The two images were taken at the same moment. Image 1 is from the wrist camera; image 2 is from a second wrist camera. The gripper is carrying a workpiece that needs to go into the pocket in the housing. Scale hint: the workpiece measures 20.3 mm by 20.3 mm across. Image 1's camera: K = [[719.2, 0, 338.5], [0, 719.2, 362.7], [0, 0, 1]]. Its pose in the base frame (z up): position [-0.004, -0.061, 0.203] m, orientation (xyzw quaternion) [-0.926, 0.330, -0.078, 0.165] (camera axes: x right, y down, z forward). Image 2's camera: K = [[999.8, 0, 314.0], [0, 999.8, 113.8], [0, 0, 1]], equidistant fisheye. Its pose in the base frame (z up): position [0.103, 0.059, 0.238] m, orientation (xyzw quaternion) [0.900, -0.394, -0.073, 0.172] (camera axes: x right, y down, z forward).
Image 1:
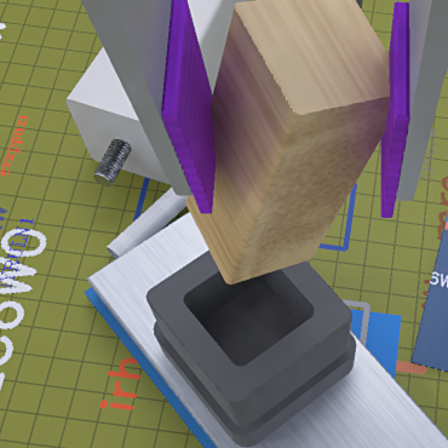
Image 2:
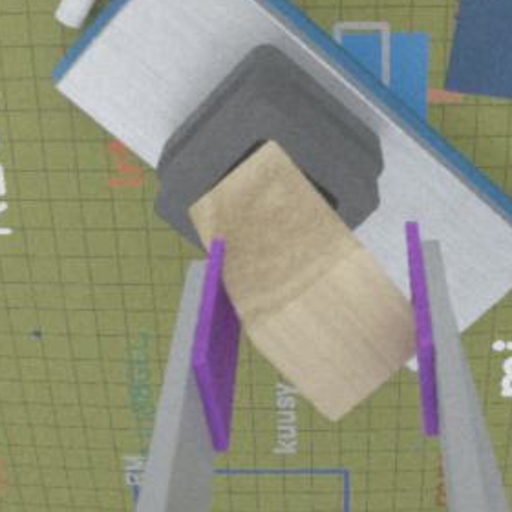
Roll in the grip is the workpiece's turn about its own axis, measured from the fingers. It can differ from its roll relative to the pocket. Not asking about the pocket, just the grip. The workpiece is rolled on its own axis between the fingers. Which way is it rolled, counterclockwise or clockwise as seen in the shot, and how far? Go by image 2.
Counterclockwise, 30°
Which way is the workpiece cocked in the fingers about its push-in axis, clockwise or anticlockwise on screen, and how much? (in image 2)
anticlockwise, 30°
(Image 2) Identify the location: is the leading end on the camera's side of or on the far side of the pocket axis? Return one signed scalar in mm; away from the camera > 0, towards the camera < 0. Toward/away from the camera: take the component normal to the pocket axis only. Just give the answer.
-8
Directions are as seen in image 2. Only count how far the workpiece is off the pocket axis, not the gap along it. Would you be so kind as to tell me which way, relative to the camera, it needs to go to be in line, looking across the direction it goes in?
Away from the camera
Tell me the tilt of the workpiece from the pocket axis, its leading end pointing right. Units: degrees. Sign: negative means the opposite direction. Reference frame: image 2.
-16
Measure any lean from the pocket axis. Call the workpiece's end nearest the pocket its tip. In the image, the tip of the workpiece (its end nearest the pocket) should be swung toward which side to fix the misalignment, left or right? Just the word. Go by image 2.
right
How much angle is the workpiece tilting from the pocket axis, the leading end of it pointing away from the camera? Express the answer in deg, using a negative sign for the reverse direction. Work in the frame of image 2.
7
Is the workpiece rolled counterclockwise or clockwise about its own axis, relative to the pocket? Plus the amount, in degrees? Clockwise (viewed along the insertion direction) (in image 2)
clockwise, 11°
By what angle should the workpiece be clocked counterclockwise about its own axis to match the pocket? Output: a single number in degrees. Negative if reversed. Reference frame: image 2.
11
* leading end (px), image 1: (250, 230)
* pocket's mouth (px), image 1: (249, 304)
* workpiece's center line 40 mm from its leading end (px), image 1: (305, 93)
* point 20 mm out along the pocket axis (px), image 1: (240, 261)
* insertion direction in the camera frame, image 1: [-0.04, 0.36, 0.93]
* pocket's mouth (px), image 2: (266, 206)
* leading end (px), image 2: (262, 212)
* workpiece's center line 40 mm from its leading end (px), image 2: (327, 309)
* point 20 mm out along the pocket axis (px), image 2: (261, 254)
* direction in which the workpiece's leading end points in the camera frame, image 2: [-0.29, -0.27, 0.92]
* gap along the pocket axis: 19 mm
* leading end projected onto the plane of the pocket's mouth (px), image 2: (266, 170)
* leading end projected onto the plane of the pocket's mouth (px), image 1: (256, 273)
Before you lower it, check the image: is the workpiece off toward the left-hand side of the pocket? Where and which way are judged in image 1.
No
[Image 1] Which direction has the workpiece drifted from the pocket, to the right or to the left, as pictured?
It has drifted to the right.
